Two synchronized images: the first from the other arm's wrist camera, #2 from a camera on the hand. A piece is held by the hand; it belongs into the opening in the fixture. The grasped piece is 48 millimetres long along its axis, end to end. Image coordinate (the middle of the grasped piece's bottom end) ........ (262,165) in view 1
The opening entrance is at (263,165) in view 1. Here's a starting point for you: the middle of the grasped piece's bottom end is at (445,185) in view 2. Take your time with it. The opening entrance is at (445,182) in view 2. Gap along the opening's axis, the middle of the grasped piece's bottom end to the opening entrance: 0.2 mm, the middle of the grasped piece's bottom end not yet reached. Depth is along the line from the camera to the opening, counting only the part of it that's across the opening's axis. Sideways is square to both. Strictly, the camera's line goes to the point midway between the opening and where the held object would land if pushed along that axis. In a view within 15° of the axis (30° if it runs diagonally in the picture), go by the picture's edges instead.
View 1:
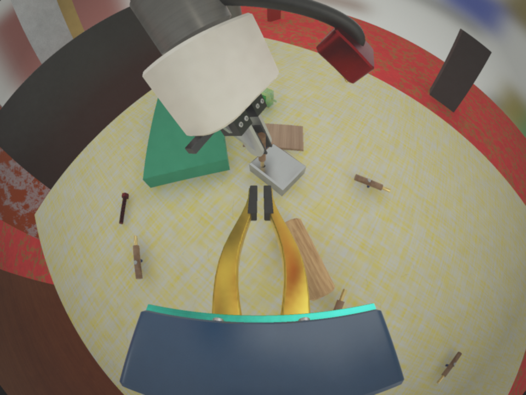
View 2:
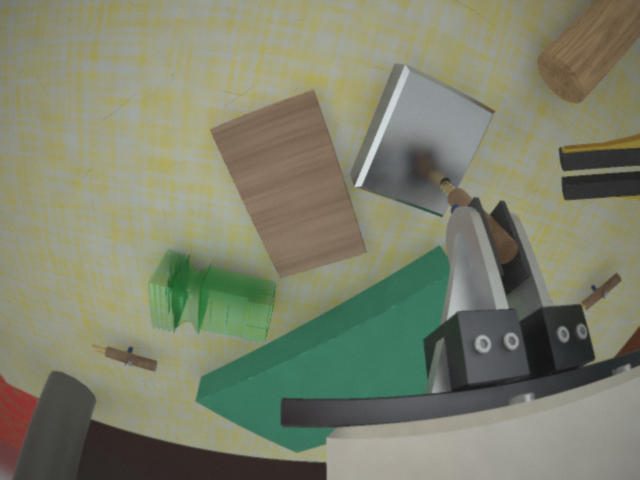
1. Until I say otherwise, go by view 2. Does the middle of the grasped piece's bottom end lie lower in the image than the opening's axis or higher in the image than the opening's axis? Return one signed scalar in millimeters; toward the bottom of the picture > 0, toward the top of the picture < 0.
0.9
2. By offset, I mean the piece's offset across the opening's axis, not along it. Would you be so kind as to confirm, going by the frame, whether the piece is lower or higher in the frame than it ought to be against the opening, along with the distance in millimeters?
Lower, 0.9 mm
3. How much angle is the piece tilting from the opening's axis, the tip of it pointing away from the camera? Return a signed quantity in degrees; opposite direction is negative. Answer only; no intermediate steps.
0
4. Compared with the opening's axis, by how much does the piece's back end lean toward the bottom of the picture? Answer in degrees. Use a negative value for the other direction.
0
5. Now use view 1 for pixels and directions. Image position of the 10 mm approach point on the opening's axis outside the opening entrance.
(263,160)
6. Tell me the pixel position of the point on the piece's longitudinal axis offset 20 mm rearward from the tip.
(262,154)
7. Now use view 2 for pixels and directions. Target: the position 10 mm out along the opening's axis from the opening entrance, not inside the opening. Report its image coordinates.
(455,192)
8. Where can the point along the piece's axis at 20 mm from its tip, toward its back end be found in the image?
(466,207)
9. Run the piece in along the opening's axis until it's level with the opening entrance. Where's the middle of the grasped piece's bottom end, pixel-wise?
(444,185)
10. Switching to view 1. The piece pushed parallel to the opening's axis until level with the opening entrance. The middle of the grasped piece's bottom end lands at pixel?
(262,165)
